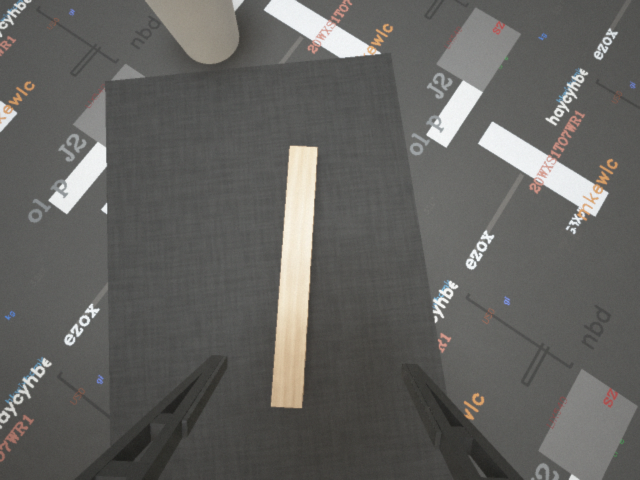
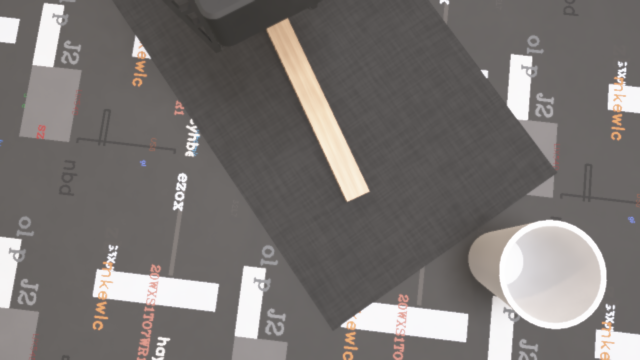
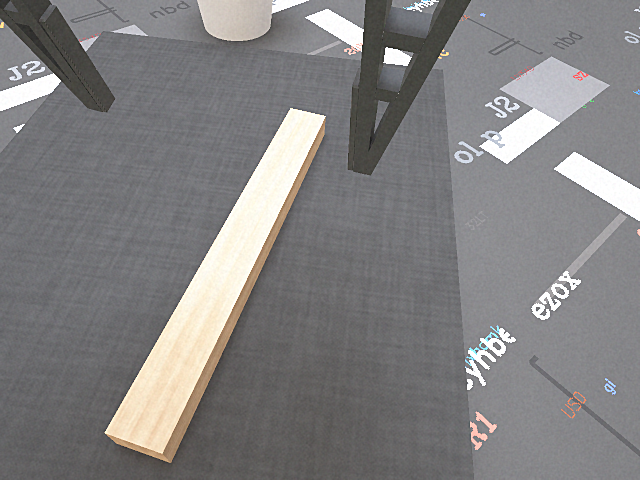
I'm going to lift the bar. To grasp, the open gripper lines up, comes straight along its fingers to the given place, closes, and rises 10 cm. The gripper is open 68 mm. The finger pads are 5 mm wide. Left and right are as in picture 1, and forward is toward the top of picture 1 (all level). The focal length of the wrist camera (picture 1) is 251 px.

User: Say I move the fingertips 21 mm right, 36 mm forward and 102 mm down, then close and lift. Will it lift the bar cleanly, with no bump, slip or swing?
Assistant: No

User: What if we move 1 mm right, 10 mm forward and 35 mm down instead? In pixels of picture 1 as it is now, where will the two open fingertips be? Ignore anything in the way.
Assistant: (254, 318) and (381, 324)

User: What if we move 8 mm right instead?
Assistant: (248, 361) and (421, 369)

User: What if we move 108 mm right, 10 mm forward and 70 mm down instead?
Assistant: (426, 309) and (527, 313)

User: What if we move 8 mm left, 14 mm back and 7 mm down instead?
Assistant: (211, 390) and (376, 397)
